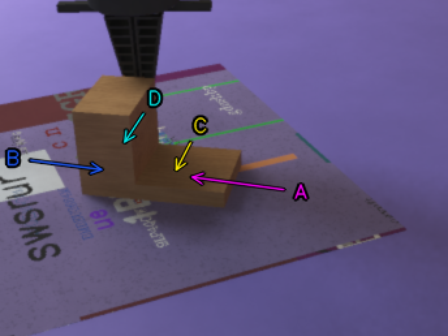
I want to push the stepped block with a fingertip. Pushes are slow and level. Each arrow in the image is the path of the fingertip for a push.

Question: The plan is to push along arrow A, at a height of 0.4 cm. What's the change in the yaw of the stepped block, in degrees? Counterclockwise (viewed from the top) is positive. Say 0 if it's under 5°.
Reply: 0
